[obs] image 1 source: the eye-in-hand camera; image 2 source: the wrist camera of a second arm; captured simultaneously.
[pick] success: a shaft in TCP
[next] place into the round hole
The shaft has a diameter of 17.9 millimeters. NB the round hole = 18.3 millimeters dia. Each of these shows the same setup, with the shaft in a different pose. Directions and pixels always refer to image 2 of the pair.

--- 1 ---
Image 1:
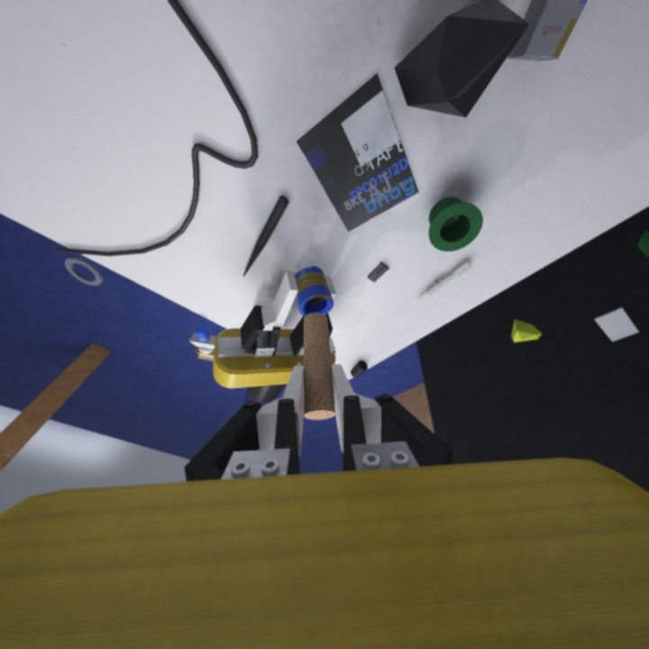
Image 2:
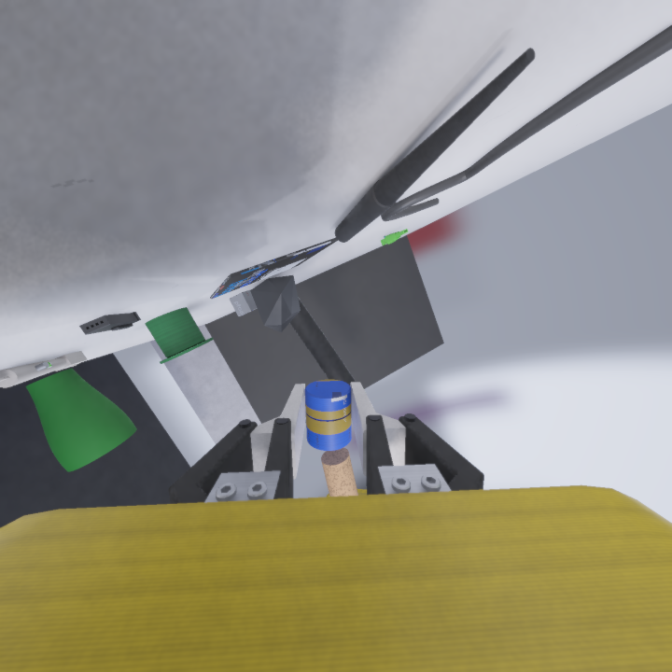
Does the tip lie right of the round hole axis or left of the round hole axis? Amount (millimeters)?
3.3 mm right

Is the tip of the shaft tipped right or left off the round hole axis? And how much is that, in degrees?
11 degrees left

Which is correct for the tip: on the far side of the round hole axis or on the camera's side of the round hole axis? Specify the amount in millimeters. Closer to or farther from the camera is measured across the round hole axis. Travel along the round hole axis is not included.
1.3 mm to the camera's side

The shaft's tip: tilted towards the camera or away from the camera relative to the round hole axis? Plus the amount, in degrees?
2 degrees away
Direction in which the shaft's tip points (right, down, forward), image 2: [-0.20, -0.97, -0.15]
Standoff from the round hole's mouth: 12.4 mm

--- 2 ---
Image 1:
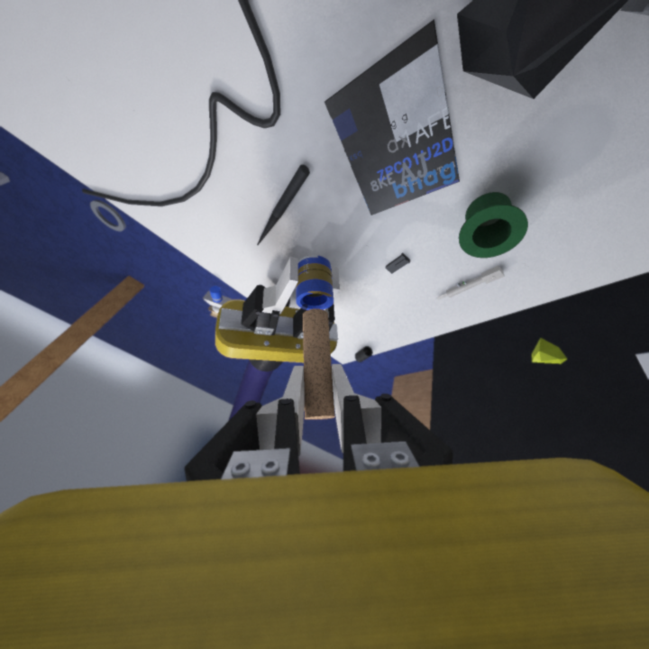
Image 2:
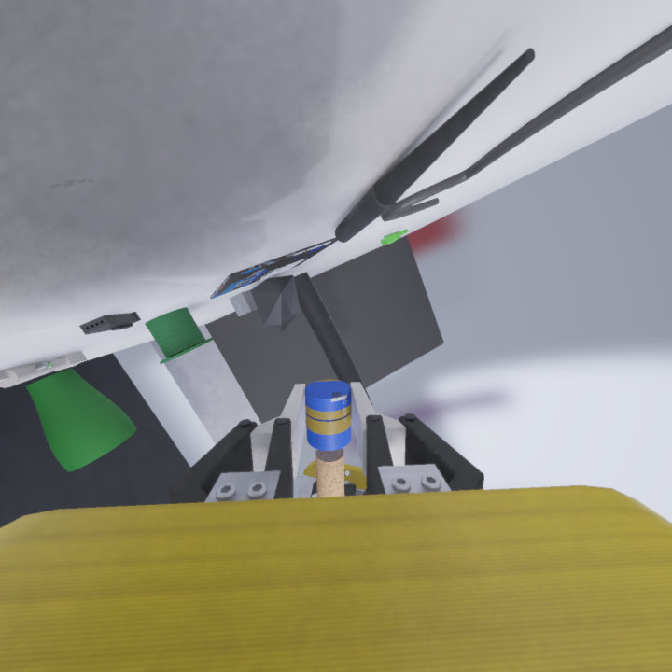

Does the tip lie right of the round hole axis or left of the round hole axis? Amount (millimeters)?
0.2 mm right

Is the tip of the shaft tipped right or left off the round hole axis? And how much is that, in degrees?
0 degrees

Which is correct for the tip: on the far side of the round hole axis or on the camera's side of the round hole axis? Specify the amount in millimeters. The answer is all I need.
0.0 mm

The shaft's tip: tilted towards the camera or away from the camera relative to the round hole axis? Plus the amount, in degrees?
0 degrees
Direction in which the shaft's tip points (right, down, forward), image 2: [-0.02, -0.98, -0.19]
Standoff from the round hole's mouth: 11.1 mm

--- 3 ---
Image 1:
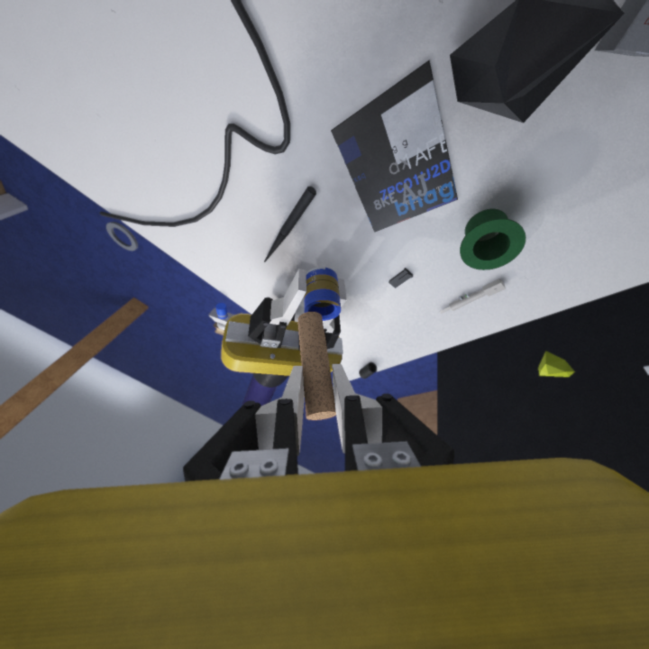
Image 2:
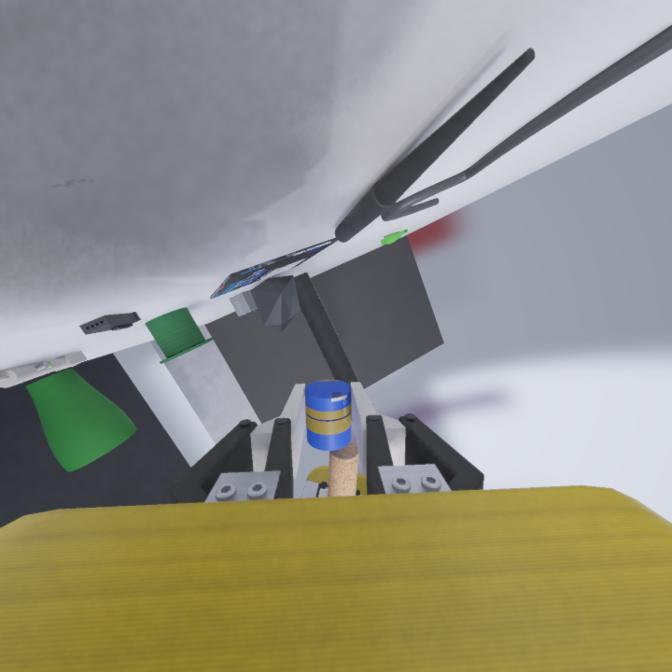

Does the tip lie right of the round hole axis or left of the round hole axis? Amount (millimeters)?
9.2 mm right

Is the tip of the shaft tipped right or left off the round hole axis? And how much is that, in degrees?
3 degrees right

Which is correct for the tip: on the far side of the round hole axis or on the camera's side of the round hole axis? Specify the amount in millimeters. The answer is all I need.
3.1 mm to the camera's side

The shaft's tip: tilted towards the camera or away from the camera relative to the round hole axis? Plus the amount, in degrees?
4 degrees towards
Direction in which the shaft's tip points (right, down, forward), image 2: [0.04, -0.97, -0.25]
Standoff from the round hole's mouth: 6.6 mm

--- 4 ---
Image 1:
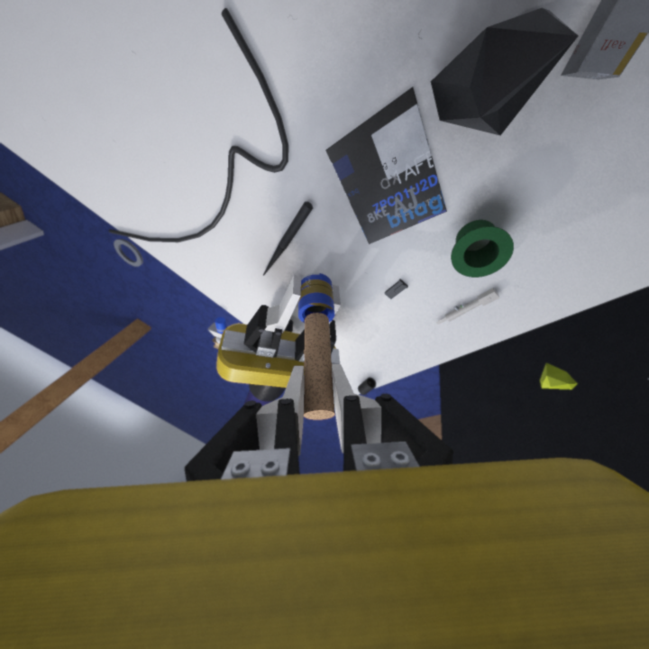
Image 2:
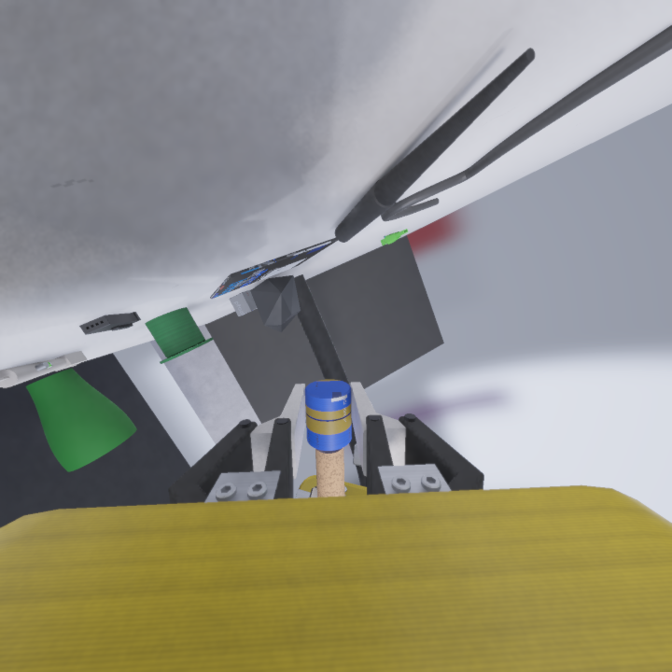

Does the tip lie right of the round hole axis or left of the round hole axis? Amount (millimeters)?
0.0 mm

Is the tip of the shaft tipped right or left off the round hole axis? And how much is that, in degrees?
0 degrees

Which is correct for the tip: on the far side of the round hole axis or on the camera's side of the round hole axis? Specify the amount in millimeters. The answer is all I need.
0.0 mm

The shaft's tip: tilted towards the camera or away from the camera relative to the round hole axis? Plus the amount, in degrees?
0 degrees
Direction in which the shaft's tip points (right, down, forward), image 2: [-0.02, -0.98, -0.19]
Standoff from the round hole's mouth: 5.3 mm

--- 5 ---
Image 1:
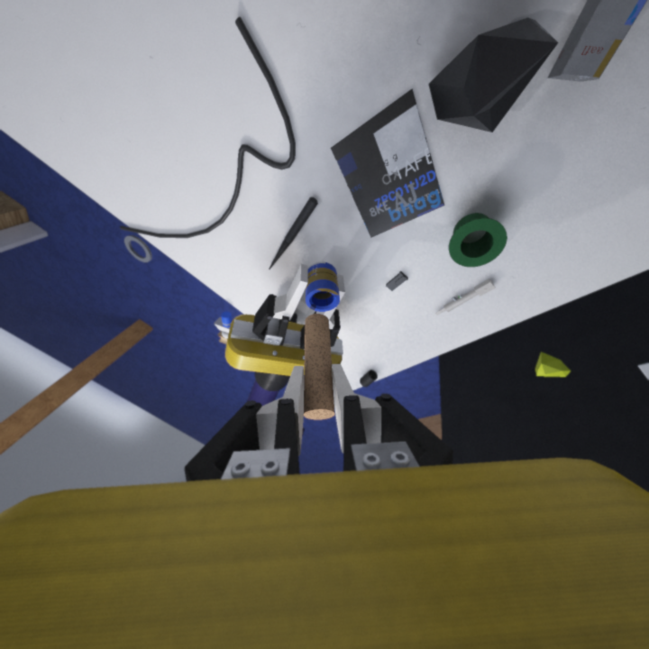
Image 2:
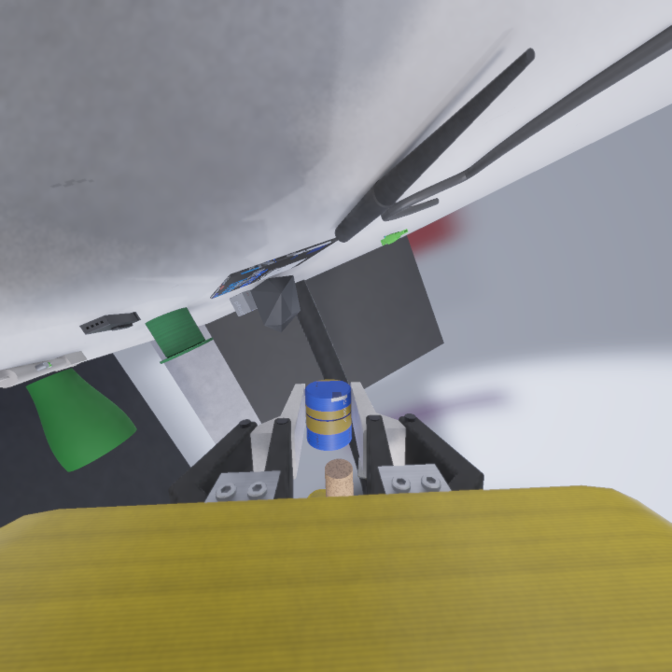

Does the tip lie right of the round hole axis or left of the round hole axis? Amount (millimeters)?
5.5 mm right

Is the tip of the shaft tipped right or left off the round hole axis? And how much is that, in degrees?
1 degree left

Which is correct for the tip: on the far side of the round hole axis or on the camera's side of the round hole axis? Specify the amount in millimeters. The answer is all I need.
0.4 mm to the camera's side

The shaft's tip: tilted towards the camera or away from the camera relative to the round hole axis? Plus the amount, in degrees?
1 degree towards
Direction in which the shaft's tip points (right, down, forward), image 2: [-0.03, -0.98, -0.20]
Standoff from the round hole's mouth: 22.1 mm
